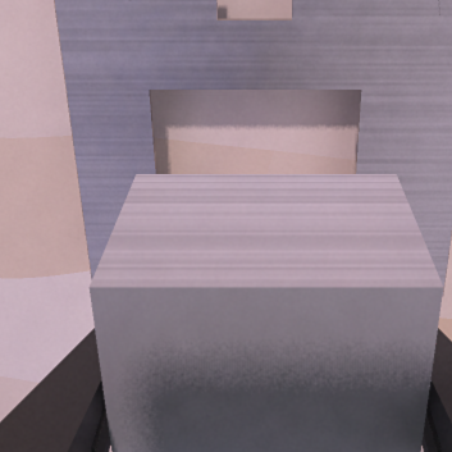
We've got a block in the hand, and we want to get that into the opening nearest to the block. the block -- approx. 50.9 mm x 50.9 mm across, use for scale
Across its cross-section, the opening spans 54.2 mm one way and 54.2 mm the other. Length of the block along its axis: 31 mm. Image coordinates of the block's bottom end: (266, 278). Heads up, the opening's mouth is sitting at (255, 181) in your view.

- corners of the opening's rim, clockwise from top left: (148, 89), (361, 89), (350, 263), (162, 263)
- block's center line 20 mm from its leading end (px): (266, 358)
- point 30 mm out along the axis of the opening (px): (253, 254)
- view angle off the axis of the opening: 32°
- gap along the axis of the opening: 36.1 mm
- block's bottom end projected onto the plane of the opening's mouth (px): (266, 185)
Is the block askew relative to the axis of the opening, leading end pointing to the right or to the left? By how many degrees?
0°
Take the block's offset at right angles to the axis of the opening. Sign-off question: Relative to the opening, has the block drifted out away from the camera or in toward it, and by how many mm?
Out away from the camera, 1.2 mm
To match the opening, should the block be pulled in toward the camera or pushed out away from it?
Pulled in
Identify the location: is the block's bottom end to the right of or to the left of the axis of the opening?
right
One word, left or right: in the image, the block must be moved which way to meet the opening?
left
